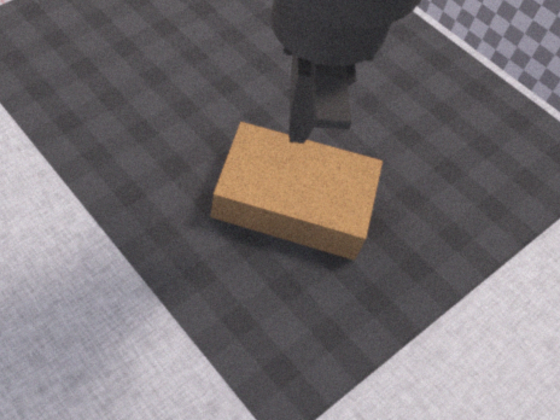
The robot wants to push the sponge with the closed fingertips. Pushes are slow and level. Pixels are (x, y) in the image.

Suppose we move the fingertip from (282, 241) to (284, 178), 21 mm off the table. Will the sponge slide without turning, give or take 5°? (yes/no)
no
